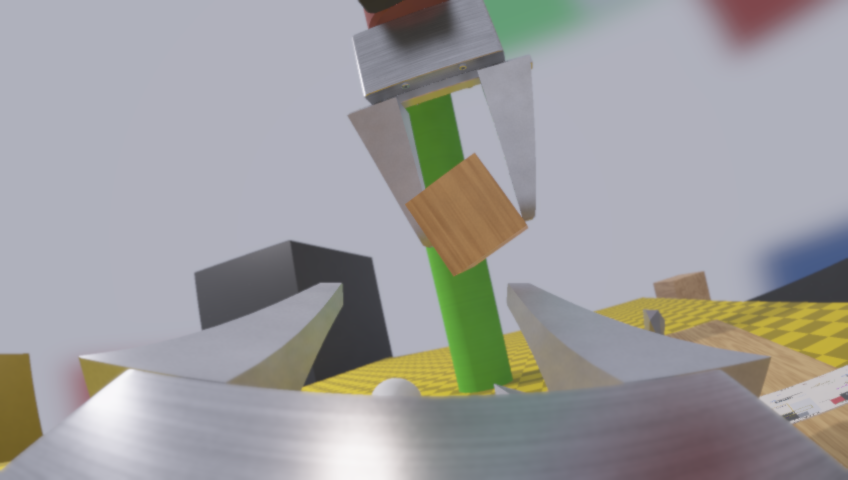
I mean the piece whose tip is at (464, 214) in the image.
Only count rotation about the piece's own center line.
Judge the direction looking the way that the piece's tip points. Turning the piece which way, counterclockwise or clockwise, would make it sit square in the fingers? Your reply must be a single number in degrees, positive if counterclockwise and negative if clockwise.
+20
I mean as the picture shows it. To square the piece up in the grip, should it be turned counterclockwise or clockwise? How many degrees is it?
clockwise, 20 degrees
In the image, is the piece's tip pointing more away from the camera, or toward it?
toward
